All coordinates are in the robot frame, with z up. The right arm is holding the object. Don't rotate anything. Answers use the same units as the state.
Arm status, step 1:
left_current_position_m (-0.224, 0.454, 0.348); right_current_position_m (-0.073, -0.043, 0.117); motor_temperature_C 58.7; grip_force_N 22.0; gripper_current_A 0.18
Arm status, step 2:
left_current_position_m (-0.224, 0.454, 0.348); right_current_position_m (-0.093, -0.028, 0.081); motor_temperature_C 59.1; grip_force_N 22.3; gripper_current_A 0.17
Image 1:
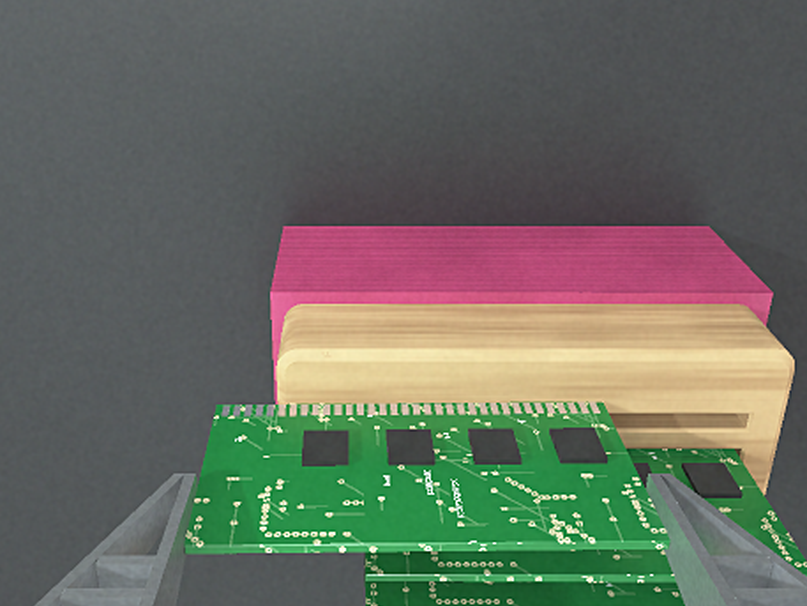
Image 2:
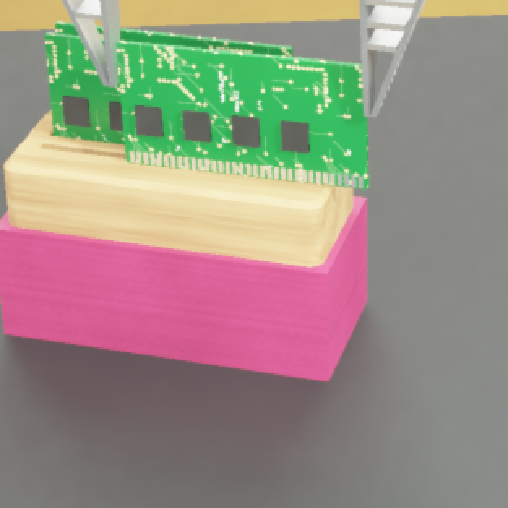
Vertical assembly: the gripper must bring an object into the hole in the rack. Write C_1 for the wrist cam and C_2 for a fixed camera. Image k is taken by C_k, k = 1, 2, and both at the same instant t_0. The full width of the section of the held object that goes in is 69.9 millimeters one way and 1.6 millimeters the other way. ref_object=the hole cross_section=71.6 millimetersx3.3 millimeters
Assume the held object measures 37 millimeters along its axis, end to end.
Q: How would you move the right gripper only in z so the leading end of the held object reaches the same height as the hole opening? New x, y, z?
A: (-0.093, -0.028, 0.080)
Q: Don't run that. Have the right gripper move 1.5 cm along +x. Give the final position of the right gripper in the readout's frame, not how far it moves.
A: (-0.078, -0.028, 0.081)
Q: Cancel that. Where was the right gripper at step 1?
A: (-0.073, -0.043, 0.117)
